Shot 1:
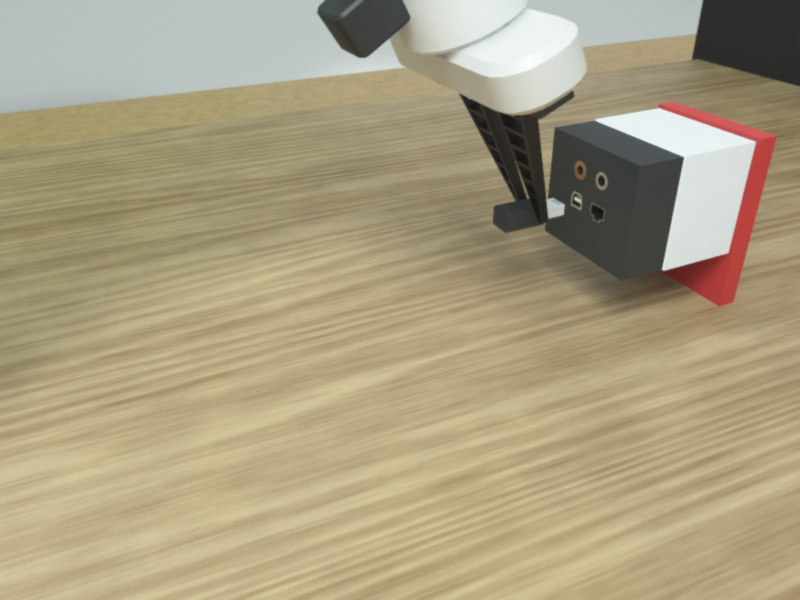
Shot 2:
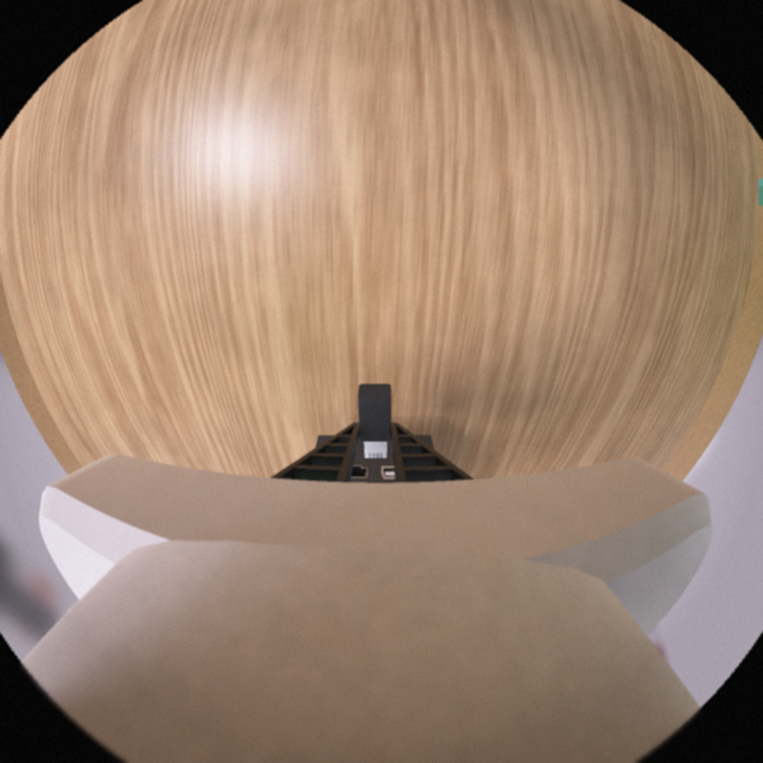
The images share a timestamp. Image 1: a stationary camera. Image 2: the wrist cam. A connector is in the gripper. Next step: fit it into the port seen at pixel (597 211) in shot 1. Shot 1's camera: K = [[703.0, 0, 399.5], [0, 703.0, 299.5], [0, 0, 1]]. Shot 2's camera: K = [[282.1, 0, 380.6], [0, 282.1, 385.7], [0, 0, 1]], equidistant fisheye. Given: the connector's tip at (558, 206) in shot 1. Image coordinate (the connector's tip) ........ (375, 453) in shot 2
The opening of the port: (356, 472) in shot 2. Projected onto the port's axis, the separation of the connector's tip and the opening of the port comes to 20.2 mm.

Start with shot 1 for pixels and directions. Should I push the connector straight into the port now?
No. Move the connector 8.4 mm down in the image and 9.0 mm toward the camera. Then guide it straight in.
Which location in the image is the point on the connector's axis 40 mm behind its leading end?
(502, 218)
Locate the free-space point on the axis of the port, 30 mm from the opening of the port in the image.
(556, 221)
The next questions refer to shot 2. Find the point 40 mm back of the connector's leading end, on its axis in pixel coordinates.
(374, 394)
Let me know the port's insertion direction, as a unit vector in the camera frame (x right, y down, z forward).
[0.00, 0.84, 0.54]
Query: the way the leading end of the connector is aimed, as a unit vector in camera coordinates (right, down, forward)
[0.00, 0.84, 0.54]
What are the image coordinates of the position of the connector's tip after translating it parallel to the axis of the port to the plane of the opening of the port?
(376, 476)
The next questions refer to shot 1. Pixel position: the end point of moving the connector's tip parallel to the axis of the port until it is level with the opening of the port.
(585, 200)
